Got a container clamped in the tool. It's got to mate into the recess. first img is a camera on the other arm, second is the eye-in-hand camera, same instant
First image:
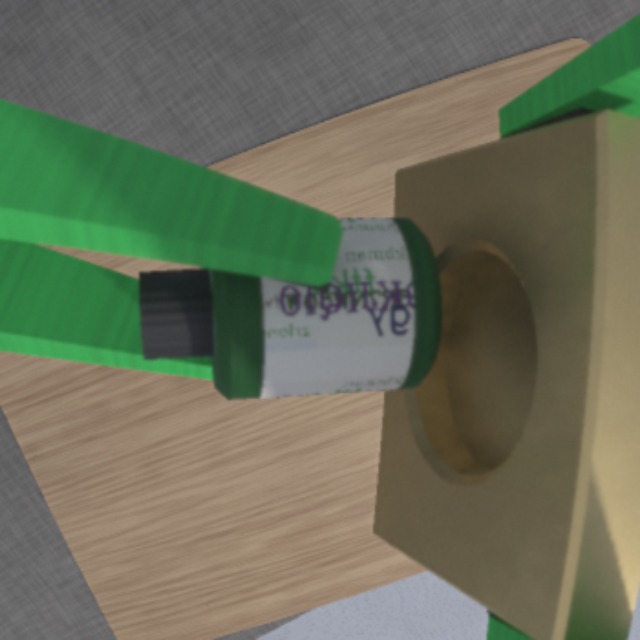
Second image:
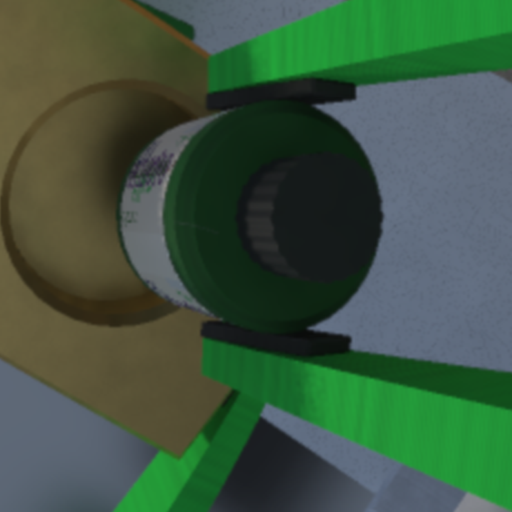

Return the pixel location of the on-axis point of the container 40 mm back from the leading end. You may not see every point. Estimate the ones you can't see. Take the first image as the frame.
[195, 313]

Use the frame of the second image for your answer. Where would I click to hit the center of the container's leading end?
[200, 215]

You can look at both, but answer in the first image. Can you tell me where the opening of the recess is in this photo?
[461, 362]

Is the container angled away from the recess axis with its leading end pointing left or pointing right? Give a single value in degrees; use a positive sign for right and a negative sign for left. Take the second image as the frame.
-0.7

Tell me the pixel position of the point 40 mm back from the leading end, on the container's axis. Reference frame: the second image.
[297, 217]

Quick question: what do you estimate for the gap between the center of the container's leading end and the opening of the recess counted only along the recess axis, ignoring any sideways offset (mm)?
6.3 mm

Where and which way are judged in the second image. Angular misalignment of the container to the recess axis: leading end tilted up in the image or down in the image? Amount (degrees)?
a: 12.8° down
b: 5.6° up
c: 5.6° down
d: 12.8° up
a

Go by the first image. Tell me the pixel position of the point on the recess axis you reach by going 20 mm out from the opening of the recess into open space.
[360, 358]

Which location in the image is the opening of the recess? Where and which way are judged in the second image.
[125, 206]

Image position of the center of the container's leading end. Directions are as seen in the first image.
[417, 302]

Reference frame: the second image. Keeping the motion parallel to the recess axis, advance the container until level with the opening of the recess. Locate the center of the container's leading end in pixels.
[190, 207]

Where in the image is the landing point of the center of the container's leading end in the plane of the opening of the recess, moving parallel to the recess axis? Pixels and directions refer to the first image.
[446, 304]

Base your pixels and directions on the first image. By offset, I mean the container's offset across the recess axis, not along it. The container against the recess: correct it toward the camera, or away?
toward the camera

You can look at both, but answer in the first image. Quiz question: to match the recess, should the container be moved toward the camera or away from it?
Toward it
